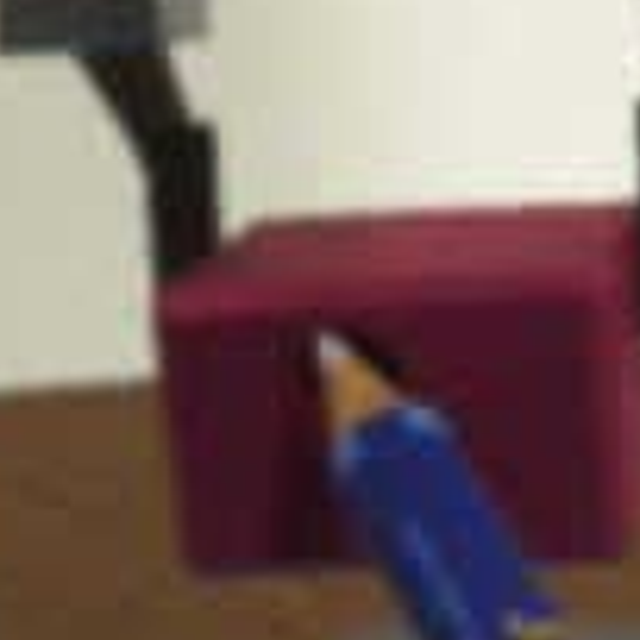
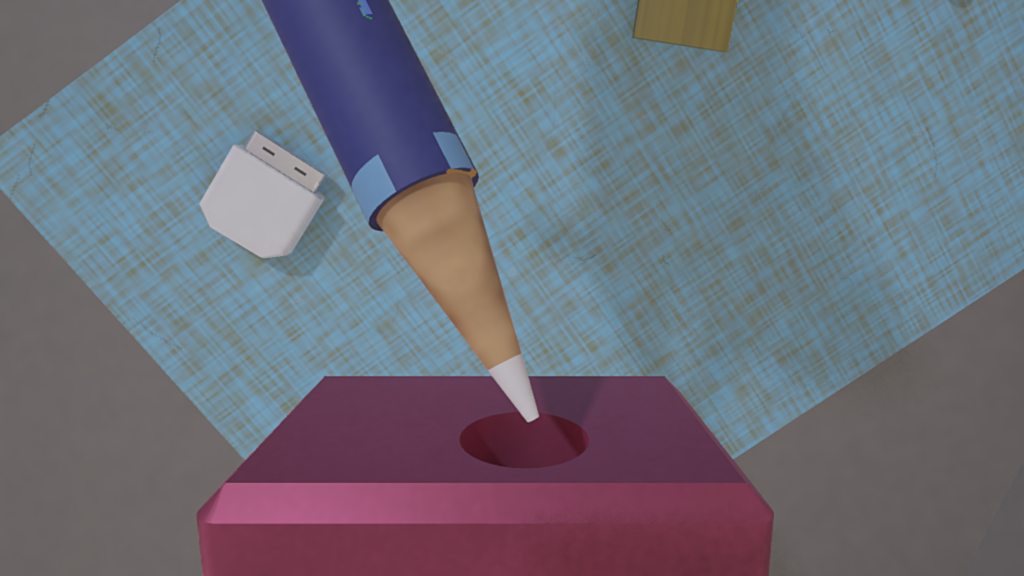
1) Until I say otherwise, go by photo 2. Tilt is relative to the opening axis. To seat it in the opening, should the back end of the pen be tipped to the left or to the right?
right
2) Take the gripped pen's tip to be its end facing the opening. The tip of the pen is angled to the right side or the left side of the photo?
It is angled to the right side.
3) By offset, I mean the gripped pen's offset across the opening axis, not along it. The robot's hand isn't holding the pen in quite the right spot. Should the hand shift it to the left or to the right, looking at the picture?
It should shift it to the left.
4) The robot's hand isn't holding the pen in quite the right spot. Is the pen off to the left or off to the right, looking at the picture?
It's off to the right.
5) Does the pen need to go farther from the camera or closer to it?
Farther from the camera, by 5.7 mm.
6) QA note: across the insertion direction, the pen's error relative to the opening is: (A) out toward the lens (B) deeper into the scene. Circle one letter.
A
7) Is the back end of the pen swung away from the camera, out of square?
Yes
